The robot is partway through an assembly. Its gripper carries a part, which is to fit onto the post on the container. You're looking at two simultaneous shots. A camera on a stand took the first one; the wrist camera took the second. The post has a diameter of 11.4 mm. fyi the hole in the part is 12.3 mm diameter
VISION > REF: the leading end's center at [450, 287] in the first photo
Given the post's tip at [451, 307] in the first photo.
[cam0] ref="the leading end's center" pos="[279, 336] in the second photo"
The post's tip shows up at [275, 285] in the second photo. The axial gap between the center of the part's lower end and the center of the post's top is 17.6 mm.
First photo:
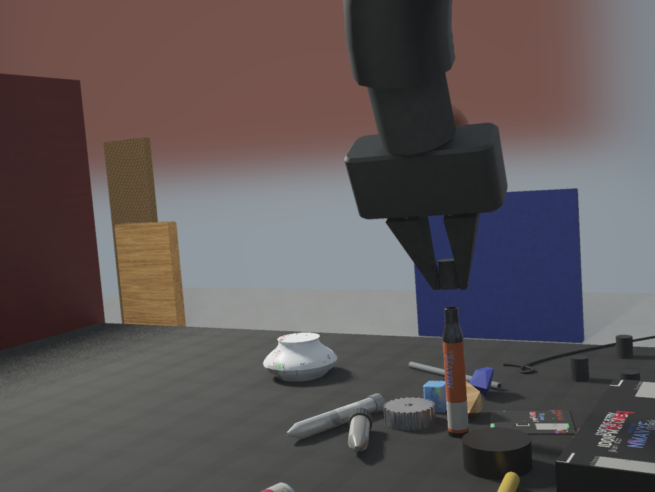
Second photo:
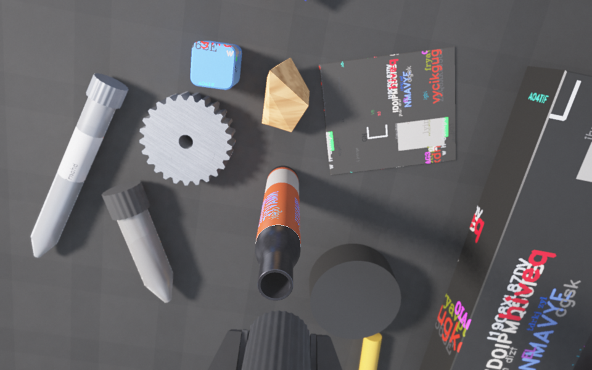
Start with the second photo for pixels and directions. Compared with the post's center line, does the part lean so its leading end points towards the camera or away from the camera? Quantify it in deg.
0°
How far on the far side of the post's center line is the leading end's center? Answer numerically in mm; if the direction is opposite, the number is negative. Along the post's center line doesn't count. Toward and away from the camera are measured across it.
5.5
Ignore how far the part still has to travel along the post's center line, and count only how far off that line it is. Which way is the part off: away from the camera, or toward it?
away
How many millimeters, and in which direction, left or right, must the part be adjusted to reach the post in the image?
2.1 mm, left
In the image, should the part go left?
Yes
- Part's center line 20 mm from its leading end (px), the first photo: [448, 263]
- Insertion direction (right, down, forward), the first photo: [0.07, 0.99, 0.10]
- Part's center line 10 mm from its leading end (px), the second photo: [277, 361]
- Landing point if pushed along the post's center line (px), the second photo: [281, 300]
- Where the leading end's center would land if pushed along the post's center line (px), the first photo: [452, 309]
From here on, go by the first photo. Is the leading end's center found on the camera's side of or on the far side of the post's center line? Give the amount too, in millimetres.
Camera's side, 5.8 mm
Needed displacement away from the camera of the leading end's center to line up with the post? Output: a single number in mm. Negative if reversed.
5.8
